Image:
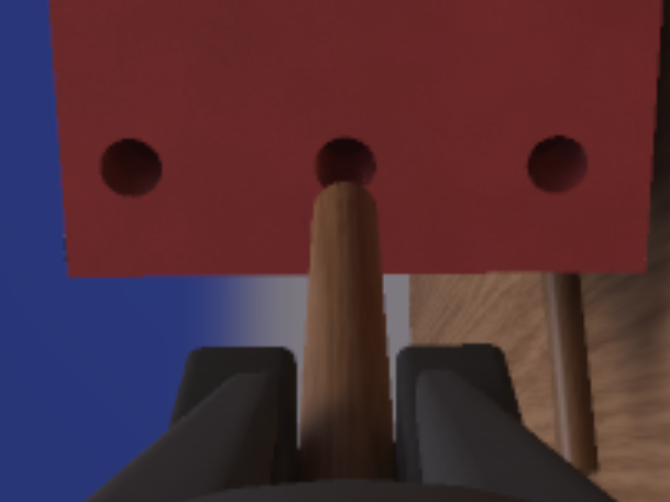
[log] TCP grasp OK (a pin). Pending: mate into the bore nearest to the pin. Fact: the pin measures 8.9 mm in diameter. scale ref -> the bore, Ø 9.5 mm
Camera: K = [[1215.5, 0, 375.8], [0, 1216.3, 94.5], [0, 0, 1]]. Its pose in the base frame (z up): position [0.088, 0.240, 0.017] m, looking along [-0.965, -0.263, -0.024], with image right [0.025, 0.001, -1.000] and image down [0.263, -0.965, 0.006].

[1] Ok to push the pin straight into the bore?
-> Yes. It's lined up and straight, so slide it straight in.
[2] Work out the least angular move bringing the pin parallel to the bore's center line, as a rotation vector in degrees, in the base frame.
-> [0, 0, 0]
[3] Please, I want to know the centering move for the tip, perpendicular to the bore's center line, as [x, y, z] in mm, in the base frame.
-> [0.0, 0.0, 0.0]
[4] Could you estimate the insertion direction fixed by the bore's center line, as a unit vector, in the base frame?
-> [-1.00, 0.00, 0.00]
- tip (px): [345, 212]
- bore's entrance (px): [345, 166]
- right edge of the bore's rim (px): [375, 166]
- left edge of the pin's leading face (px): [313, 212]
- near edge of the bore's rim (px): [345, 137]
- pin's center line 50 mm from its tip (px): [346, 393]
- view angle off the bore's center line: 19°
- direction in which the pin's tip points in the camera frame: [-0.03, -0.26, 0.96]
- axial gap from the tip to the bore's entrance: 19.8 mm
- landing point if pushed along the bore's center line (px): [345, 166]
